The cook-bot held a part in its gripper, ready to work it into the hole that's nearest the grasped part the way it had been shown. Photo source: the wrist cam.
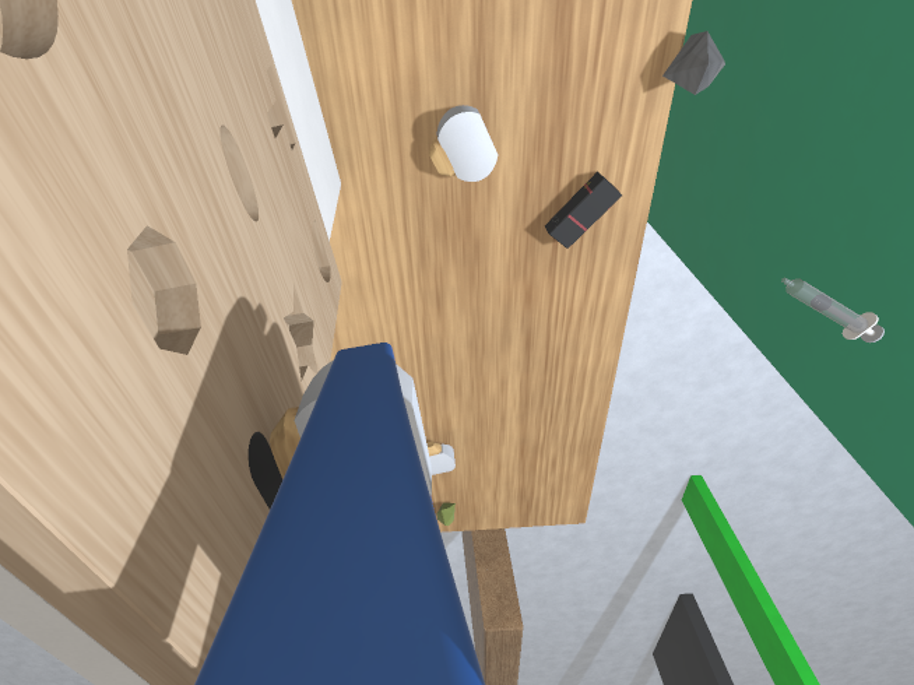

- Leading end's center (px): (280, 456)
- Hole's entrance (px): (271, 479)
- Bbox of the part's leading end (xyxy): [270, 430, 289, 481]
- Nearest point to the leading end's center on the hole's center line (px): (271, 479)
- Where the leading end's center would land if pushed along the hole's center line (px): (279, 456)
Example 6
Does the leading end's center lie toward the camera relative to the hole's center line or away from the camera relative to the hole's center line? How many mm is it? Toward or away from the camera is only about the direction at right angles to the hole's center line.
Away, 6.8 mm
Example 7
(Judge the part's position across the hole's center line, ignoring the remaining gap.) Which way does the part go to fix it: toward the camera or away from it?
Toward the camera, 6.8 mm.
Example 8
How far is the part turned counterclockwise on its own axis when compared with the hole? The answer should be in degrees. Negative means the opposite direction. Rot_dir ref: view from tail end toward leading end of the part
-10.0
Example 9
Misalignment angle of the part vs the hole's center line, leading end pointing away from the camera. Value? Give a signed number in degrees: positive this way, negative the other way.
0.3
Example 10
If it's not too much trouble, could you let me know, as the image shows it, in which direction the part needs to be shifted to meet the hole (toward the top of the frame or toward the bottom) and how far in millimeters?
Toward the bottom of the frame, 5.2 mm
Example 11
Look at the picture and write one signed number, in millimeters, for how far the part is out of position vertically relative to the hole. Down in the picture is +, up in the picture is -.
-5.2 mm
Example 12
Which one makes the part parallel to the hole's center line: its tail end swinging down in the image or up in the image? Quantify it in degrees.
Up, 0.5°
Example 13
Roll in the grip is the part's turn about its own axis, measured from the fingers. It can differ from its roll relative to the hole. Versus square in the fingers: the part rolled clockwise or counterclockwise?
Clockwise
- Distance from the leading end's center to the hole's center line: 8.5 mm
